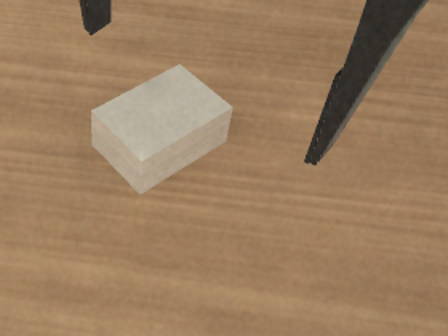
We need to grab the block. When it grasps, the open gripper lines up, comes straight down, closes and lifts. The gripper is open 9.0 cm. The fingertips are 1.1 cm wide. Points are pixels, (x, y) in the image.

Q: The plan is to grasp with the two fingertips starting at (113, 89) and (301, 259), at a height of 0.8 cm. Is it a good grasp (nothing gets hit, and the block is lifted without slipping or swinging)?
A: Yes.
